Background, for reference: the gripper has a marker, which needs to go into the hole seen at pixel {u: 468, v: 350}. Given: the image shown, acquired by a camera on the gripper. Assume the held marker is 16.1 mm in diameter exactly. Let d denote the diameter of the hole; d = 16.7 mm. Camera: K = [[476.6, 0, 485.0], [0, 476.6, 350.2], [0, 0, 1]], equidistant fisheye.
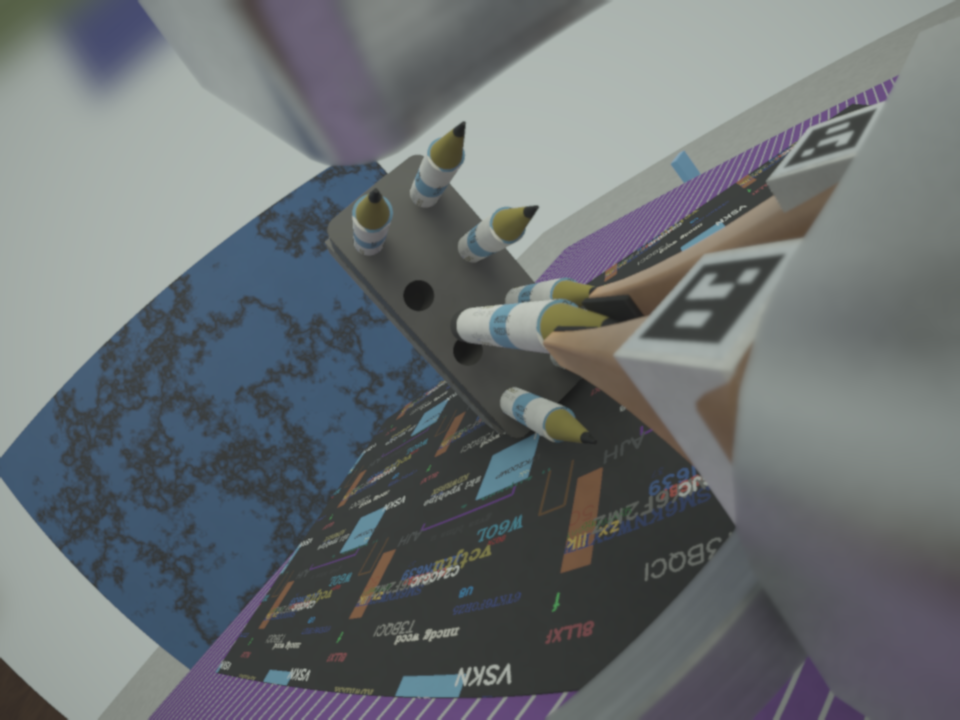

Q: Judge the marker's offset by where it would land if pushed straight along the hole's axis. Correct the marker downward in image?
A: Yes

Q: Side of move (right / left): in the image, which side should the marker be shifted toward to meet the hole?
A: Right

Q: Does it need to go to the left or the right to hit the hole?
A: right

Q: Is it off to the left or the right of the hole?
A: left

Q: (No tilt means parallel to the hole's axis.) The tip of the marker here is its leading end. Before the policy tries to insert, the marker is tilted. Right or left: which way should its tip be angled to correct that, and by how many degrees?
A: Right, 3 degrees

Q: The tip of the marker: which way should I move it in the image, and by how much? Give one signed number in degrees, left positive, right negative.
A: -3°

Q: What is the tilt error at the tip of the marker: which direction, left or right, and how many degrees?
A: Left, 3°
